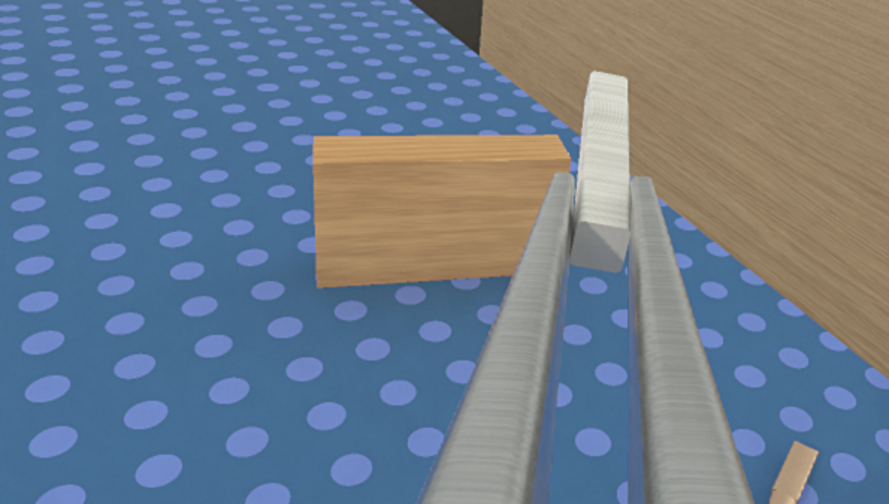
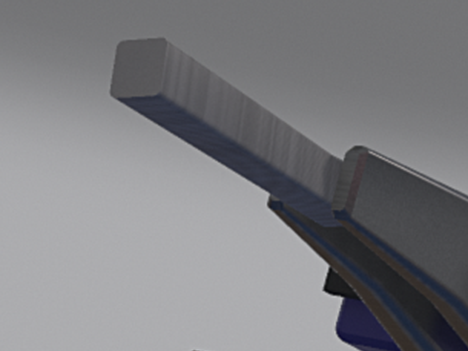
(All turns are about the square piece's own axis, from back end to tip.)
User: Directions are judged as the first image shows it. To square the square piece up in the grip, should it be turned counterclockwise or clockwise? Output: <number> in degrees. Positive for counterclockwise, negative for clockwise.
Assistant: 9
